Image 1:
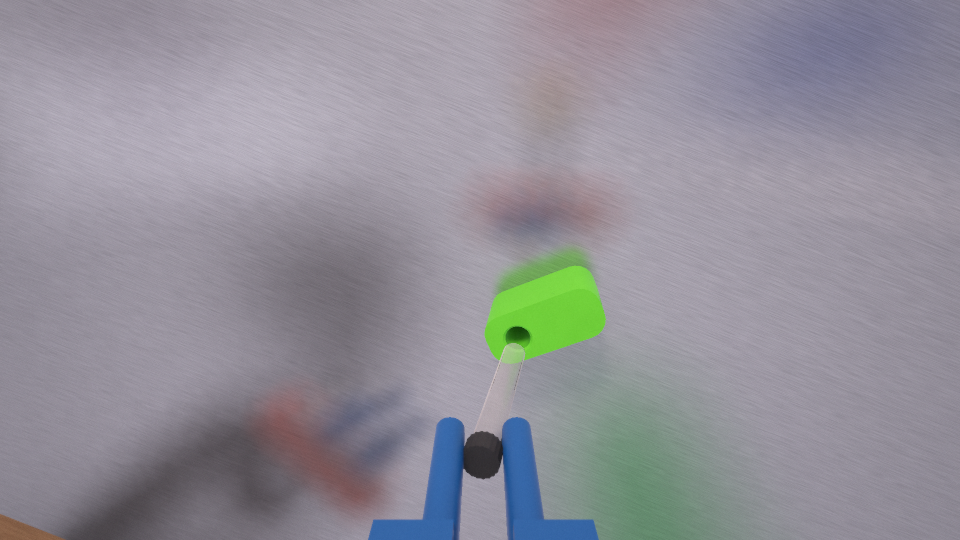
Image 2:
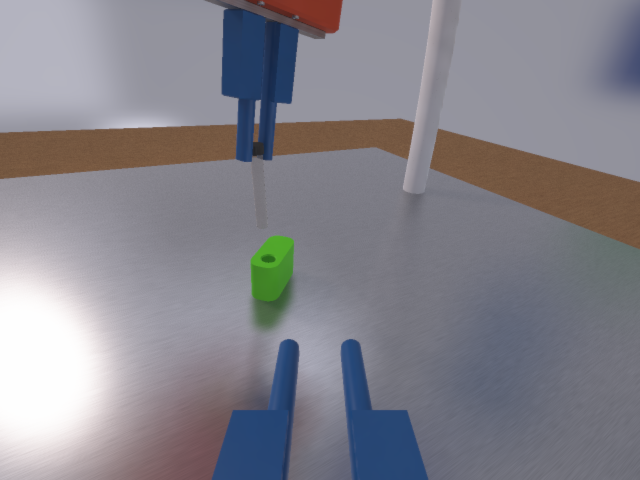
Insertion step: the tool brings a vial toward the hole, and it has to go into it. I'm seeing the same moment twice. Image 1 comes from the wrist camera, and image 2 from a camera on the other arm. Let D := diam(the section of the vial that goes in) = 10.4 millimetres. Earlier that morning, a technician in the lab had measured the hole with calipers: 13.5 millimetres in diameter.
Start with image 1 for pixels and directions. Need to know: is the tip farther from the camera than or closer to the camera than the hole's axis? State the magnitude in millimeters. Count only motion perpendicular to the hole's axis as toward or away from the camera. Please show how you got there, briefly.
Image 1: tip at [514, 352], hole at [517, 339]
Image 2: tip at [262, 226], hole at [268, 258]
Let g be the gap along the axis, d the offset away from image 1's camera, and s the offset to the right in image 1
s ≈ -0.8 mm
In image 1 it looks 6.2 mm out along the axis: 0.44 g + 0.9 d = 6.2
In image 2 it looks 29.7 mm out along the axis: 0.85 g - 0.42 d + 0.33 s = 29.7
Solving: g = 31.1 mm, d = -8.3 mm
=> closer, 8.3 mm

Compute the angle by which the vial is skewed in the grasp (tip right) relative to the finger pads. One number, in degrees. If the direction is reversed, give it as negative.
12

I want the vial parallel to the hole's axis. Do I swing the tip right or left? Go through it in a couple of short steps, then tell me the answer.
Tip at [514, 352]
50 mm back along its center line: [495, 413]
If it were straight, that would be at [506, 414]
The difference has a component of 10.8 px left
At about 2.68 px/mm, that's 10.8 / 2.68 = 4.0 mm
Its rear end leans asin(4.0 / 50) = 5° that way, so its tip points right
=> left
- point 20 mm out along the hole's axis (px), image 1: [515, 356]
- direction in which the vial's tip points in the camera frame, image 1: [0.20, -0.31, 0.93]
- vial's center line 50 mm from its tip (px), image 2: [258, 176]
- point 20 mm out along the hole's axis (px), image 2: [268, 240]
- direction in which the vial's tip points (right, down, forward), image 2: [-0.02, 0.84, 0.54]
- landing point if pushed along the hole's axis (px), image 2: [262, 255]
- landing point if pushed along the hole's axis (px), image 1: [518, 324]
